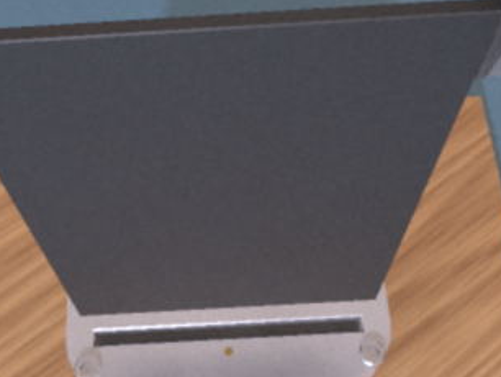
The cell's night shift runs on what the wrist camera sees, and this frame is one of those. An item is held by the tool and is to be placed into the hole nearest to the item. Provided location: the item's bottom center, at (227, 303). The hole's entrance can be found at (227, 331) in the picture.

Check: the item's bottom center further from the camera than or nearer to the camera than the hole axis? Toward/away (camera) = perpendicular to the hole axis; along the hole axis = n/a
Nearer

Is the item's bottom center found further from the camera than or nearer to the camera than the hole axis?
Nearer

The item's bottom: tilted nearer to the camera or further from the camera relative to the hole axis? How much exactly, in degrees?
0.4° nearer

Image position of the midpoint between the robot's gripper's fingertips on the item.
(214, 80)

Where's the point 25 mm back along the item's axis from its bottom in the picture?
(224, 261)

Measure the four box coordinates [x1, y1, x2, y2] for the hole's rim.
[93, 315, 363, 346]

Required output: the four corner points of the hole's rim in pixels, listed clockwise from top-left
(93, 330), (361, 315), (363, 331), (93, 346)

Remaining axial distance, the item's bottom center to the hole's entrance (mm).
23.7 mm

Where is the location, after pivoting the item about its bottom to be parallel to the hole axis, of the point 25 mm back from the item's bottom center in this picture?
(224, 261)

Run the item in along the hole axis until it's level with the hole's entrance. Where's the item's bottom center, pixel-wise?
(229, 334)
